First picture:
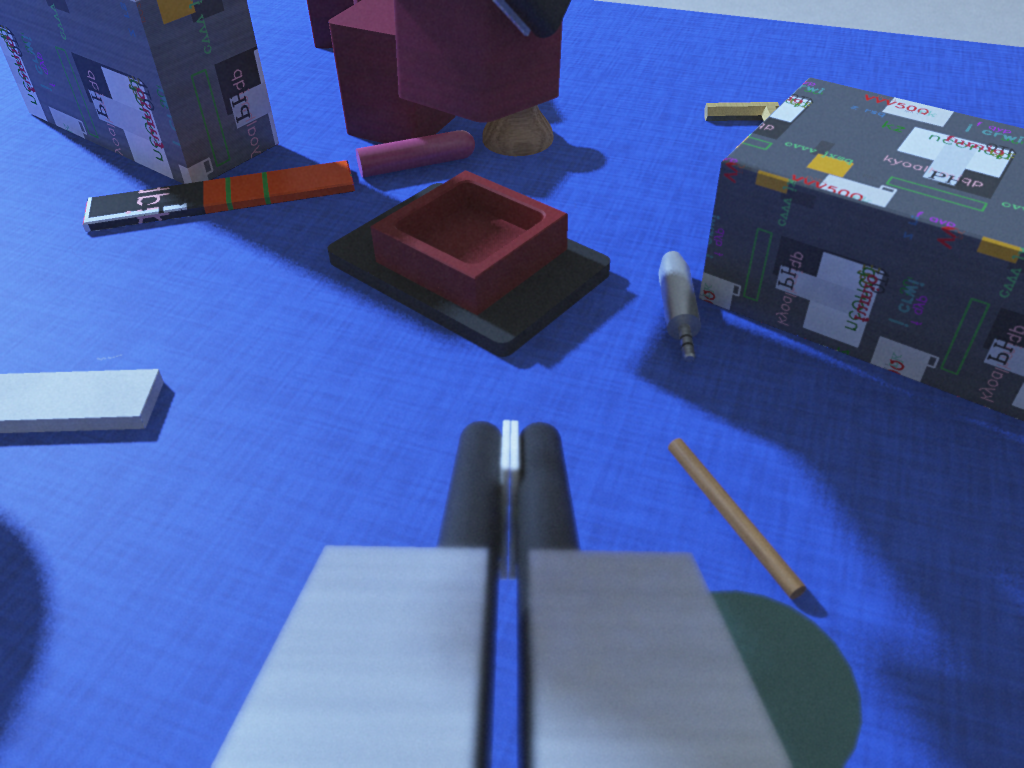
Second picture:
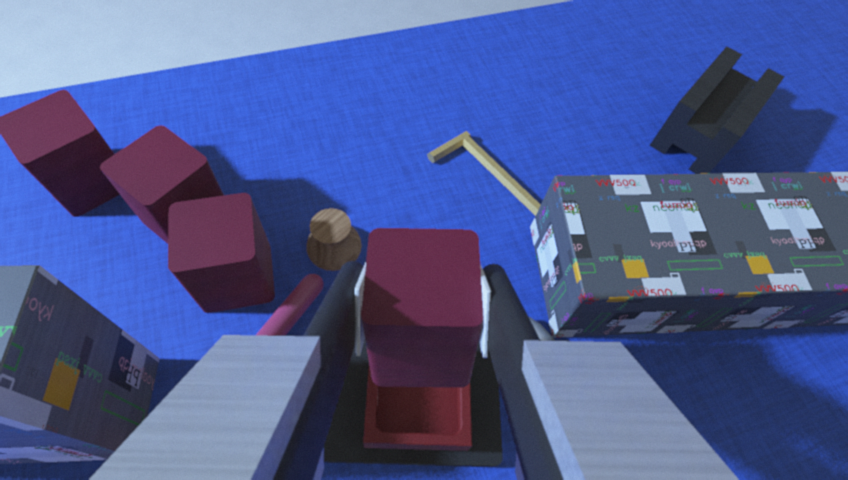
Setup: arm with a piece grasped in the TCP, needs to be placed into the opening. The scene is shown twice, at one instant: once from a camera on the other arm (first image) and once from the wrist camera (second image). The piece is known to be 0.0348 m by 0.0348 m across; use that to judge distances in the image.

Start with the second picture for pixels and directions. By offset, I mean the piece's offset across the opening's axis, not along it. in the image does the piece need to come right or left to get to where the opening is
right
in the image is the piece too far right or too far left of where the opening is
too far left
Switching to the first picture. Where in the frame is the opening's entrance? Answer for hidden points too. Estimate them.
(469, 219)
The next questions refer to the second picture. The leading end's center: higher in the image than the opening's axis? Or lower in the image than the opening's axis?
Higher
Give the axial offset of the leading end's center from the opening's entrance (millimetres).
36.9 mm
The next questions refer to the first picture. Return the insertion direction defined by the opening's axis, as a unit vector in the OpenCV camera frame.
[0.02, 0.73, 0.69]
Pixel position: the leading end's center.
(479, 95)
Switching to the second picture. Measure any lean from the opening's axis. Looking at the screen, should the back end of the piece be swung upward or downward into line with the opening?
downward
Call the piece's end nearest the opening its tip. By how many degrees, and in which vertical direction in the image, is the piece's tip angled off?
7.5° down
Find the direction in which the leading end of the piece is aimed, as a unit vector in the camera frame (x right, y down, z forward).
[-0.01, 0.61, 0.79]
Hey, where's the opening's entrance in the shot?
(419, 389)
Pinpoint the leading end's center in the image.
(421, 341)
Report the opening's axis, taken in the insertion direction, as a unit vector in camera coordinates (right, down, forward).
[-0.06, 0.50, 0.86]
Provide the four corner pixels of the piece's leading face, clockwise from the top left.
(378, 299), (467, 301), (470, 387), (371, 386)
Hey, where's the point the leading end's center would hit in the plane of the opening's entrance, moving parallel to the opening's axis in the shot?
(416, 369)
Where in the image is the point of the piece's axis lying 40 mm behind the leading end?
(422, 282)
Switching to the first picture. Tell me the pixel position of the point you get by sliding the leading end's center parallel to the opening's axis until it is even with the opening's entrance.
(484, 206)
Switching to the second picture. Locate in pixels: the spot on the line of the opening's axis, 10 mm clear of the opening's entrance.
(420, 383)
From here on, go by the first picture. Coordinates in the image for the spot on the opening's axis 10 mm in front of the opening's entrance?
(468, 191)
